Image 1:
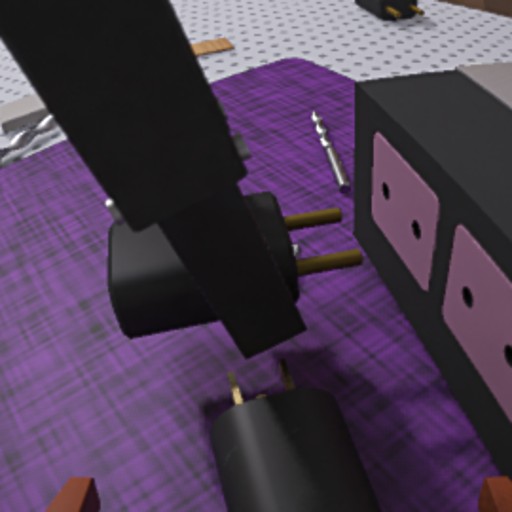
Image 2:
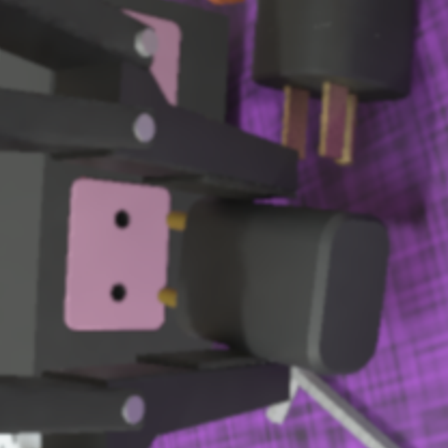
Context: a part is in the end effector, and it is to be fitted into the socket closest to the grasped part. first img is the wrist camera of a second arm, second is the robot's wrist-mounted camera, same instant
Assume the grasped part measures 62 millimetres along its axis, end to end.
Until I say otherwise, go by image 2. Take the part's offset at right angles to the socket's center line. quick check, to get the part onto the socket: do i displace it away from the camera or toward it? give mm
toward the camera, 4.4 mm
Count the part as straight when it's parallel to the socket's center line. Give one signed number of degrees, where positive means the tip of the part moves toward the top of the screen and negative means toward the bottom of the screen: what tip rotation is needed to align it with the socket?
-5
